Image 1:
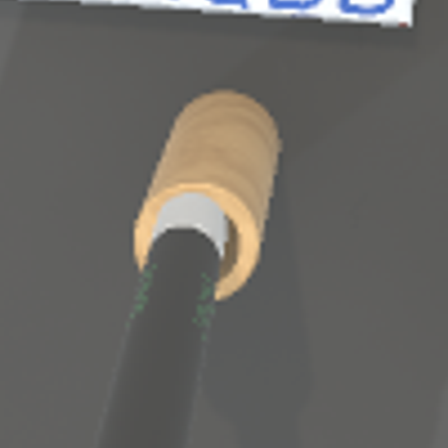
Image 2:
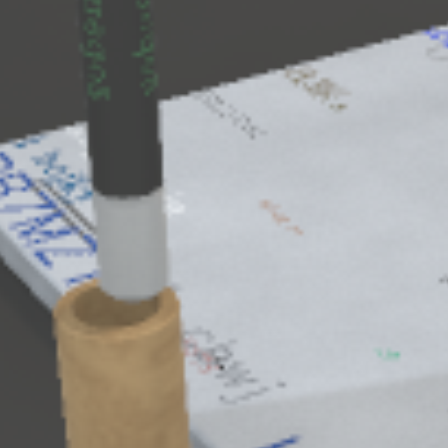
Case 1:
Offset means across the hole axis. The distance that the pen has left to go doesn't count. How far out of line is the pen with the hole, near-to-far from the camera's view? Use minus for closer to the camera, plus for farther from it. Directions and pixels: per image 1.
-3 mm
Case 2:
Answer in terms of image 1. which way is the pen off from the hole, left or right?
left
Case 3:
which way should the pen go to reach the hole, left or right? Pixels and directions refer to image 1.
right
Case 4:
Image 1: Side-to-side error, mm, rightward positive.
-1 mm
